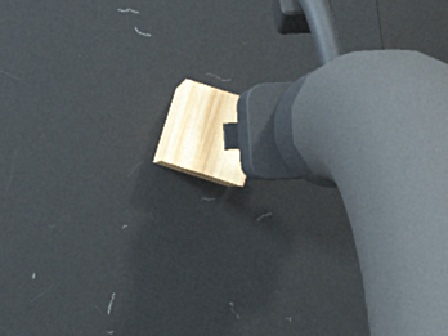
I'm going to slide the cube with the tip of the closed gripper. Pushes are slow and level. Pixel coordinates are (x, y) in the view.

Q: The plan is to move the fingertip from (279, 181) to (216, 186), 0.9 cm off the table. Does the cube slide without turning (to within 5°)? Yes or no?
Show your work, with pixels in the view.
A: In the view, it goes mostly left.
The center of mass is at (207, 135). Projected to the push's height, it's at (203, 136).
The push's line passes below the center of mass.
Pushing left, below the center of mass, turns it clockwise.
Answer: No
